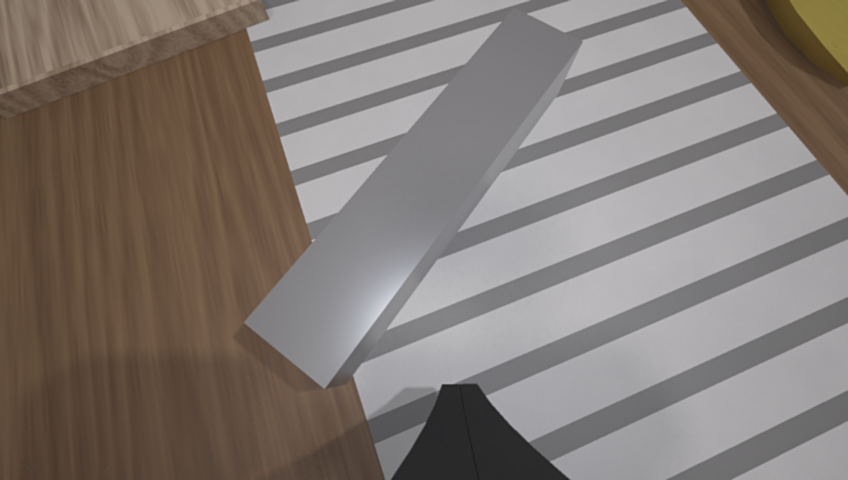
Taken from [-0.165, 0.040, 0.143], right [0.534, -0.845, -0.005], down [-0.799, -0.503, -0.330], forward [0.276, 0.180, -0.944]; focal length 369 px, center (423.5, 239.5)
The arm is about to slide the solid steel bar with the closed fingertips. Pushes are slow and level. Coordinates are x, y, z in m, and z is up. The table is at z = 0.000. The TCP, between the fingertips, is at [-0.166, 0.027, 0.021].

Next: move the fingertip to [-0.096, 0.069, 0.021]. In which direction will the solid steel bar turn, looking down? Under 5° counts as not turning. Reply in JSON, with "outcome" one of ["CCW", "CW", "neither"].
{"outcome": "neither"}

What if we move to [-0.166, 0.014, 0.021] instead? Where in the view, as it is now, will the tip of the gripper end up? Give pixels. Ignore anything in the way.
[497, 421]
